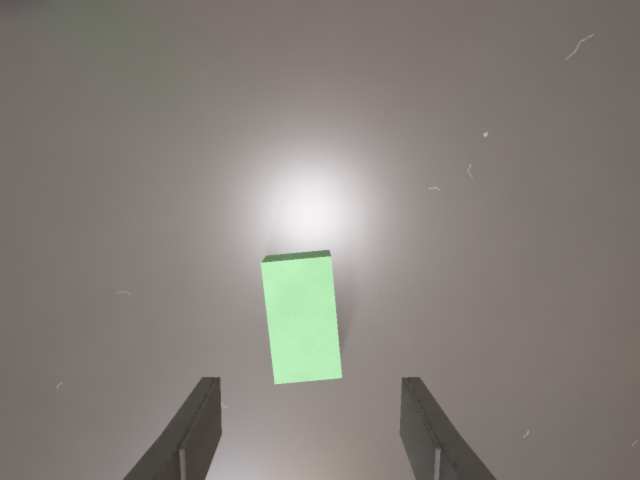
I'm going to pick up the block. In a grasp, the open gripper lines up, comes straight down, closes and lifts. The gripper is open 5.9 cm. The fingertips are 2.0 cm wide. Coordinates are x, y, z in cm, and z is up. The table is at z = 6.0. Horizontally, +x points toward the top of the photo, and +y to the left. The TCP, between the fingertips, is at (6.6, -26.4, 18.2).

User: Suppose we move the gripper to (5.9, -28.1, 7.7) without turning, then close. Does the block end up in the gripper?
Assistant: No.

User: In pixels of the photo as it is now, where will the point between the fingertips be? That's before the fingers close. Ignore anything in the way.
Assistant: (339, 318)

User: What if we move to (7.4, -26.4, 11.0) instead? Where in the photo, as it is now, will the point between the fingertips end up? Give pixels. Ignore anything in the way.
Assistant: (311, 312)

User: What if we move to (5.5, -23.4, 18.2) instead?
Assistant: (221, 438)

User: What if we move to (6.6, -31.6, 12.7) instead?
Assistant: (421, 339)

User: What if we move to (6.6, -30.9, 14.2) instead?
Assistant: (414, 352)

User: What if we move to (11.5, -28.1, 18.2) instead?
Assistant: (365, 260)

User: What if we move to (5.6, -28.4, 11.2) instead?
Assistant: (350, 346)

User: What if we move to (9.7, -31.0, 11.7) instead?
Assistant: (405, 271)
